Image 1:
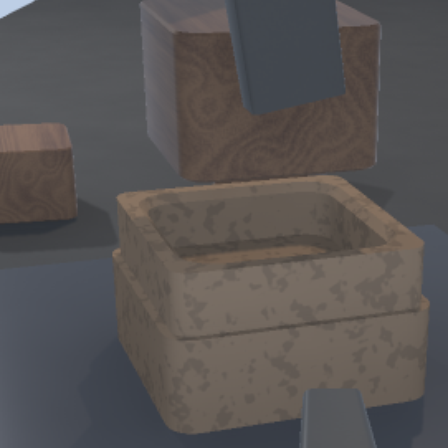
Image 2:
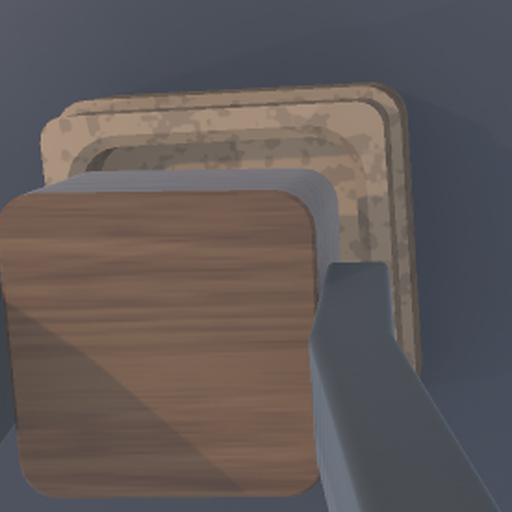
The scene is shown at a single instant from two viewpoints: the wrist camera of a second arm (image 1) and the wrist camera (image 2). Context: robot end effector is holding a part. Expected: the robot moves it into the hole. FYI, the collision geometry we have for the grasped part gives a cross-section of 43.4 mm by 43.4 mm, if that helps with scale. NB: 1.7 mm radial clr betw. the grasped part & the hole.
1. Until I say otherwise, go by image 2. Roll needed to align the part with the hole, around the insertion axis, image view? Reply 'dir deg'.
ccw 2
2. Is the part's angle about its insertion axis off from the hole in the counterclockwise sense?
No.
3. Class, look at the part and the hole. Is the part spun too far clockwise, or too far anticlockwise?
clockwise
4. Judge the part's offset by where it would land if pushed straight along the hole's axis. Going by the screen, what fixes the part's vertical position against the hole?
Bring it higher
